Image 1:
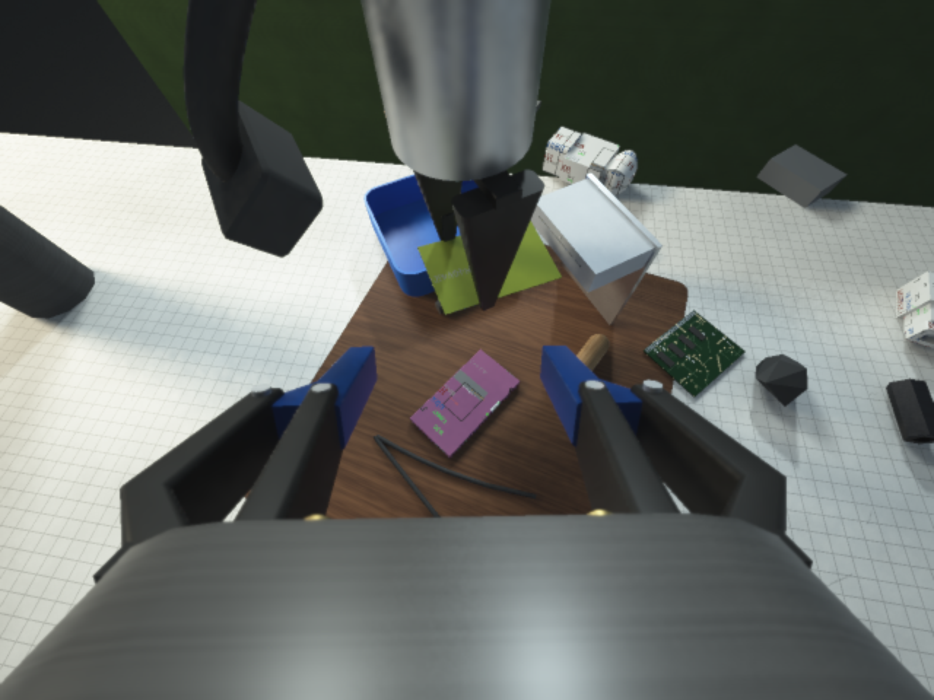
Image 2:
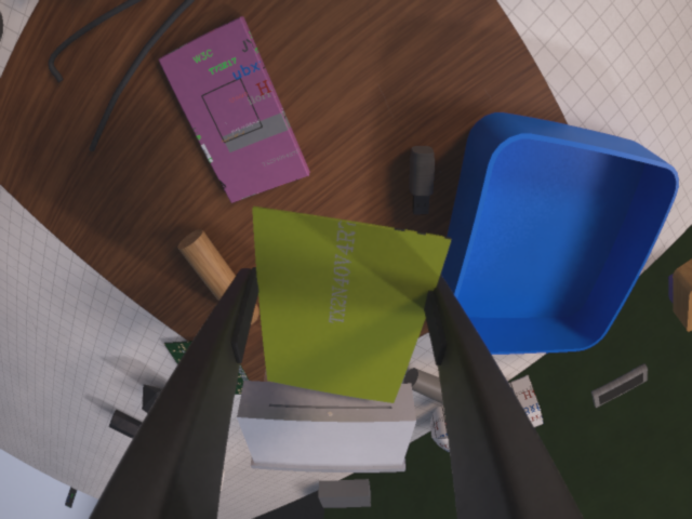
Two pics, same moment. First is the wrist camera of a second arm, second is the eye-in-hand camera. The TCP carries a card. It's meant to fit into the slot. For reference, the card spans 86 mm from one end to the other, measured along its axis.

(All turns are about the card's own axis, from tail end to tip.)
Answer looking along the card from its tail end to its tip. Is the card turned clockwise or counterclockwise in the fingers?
Clockwise
